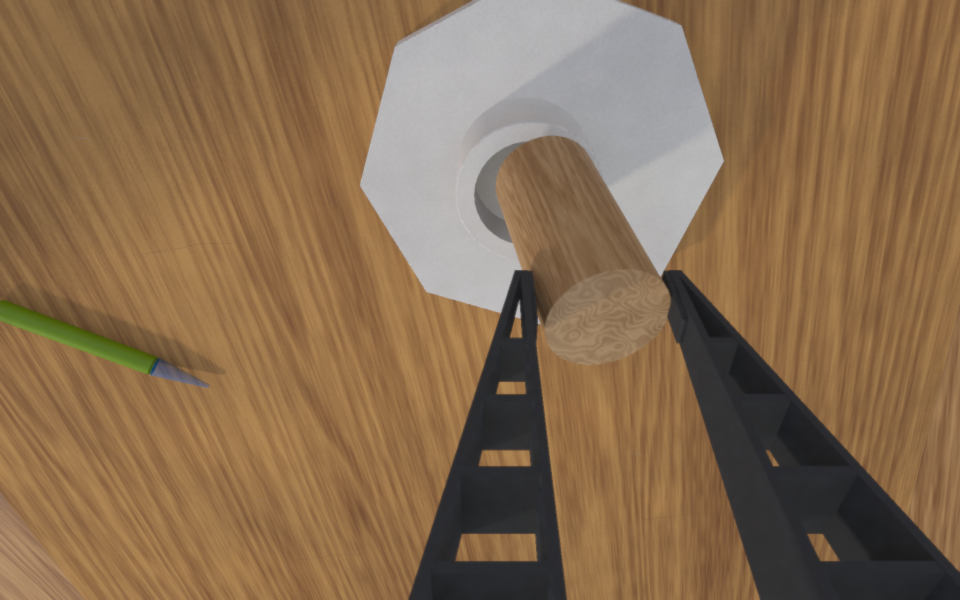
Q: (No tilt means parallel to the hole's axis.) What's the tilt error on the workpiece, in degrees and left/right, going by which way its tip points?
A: 7° left
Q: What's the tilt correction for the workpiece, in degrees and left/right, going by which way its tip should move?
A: 7° right
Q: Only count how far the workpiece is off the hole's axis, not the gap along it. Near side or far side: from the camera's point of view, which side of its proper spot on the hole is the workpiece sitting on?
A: Near side
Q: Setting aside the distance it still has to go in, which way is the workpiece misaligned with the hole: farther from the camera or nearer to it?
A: Nearer
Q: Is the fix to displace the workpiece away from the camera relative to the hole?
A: Yes
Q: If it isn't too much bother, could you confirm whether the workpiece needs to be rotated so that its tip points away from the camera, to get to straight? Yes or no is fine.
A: Yes
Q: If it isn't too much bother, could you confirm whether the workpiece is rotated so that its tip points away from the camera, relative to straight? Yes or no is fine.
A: No
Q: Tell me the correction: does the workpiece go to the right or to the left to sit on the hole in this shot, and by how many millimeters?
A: To the left, 4.8 millimeters
